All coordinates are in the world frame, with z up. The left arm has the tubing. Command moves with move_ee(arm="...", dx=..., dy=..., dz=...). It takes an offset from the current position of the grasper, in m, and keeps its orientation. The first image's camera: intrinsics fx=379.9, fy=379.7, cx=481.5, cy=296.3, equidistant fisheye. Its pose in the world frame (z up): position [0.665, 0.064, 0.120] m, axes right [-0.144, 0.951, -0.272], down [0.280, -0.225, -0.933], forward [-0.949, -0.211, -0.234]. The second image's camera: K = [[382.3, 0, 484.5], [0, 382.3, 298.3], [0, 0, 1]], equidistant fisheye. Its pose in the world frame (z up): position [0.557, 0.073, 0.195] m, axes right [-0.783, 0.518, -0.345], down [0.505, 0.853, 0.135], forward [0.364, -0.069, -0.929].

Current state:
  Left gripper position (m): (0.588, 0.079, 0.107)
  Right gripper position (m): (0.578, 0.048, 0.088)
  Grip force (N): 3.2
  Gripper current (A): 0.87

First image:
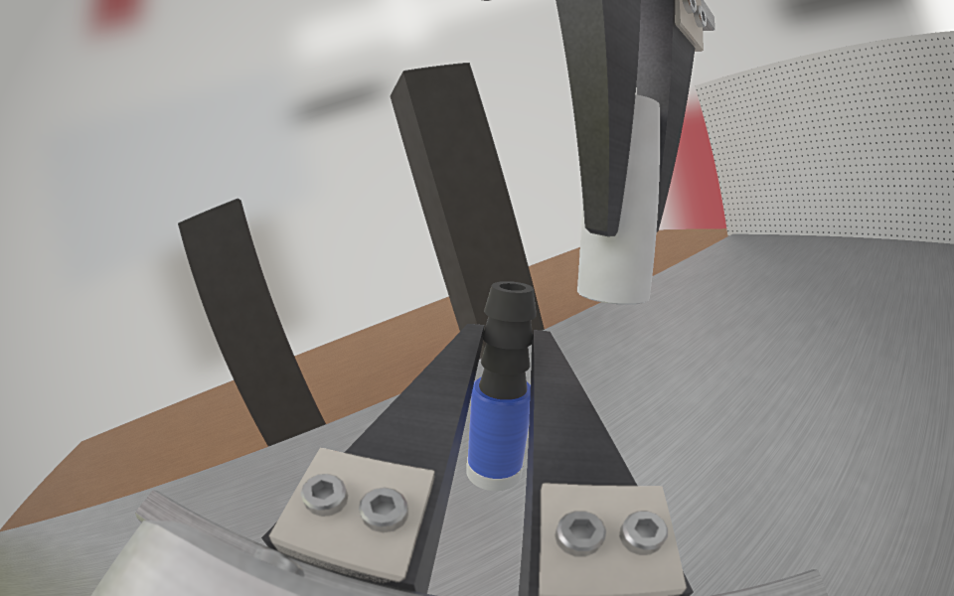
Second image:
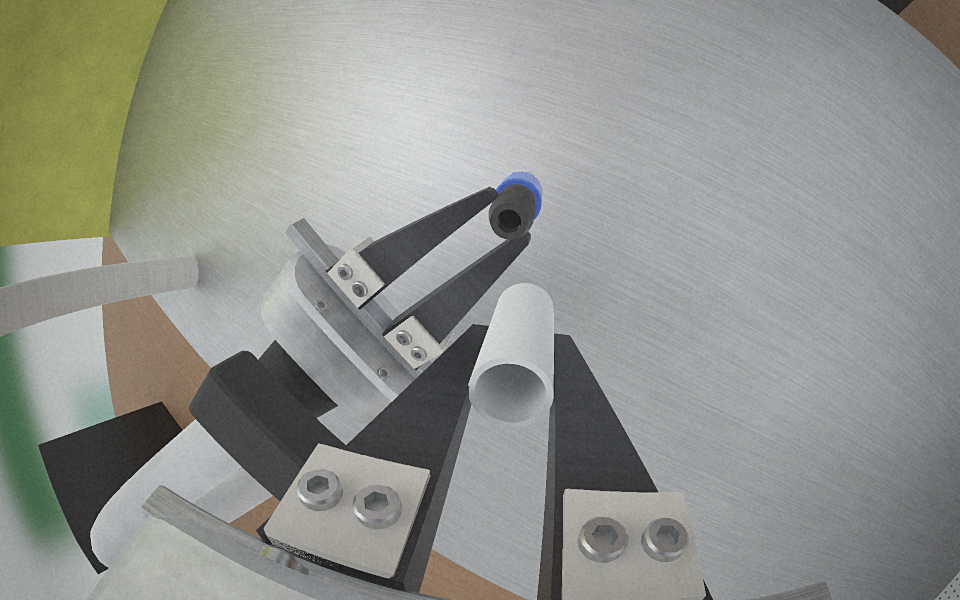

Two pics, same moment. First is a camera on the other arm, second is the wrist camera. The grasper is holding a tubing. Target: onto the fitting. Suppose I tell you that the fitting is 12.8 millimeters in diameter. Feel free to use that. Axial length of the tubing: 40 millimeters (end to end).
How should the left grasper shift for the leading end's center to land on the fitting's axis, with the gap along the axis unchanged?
move_ee(arm="left", dx=-0.010, dy=-0.021, dz=0.007)
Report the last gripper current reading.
0.87 A
